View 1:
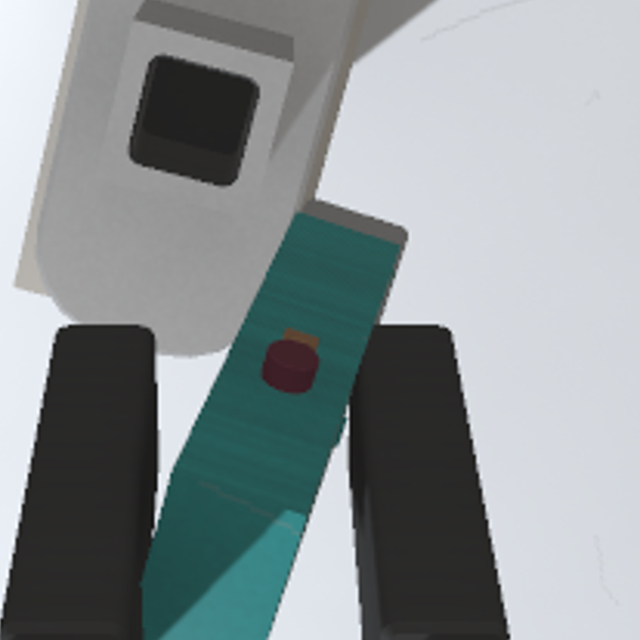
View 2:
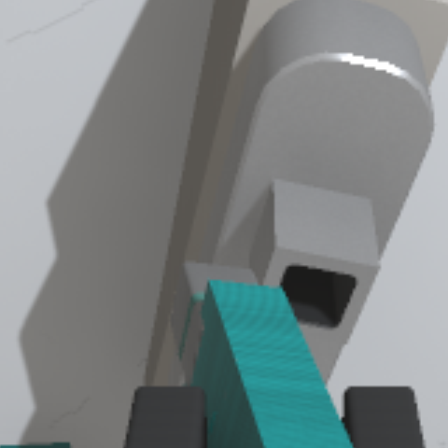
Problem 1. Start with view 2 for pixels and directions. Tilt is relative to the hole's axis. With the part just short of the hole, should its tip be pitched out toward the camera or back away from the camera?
Out toward the camera
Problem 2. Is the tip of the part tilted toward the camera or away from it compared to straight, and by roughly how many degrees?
Away from the camera, 10.2°
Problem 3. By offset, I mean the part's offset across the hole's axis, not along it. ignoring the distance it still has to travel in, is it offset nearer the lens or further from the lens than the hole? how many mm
nearer the lens, 10.2 mm
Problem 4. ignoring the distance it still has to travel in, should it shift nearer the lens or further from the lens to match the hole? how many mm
further from the lens, 10.2 mm
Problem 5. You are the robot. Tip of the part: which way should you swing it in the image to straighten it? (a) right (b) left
a
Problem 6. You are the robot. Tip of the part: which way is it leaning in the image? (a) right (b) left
b
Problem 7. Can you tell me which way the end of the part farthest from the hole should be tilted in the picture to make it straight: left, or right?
Left
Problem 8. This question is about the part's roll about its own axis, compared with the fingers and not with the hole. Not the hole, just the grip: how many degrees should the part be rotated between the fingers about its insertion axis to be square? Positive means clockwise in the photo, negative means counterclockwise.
-14.2°
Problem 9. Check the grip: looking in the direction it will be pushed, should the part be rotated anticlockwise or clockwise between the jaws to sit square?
It should be rotated anticlockwise between the jaws.
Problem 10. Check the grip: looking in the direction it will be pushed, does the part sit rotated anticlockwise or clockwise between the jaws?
It sits rotated clockwise between the jaws.
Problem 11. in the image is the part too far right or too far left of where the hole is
too far left
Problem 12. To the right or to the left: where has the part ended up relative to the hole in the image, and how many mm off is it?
To the left, 14.1 mm
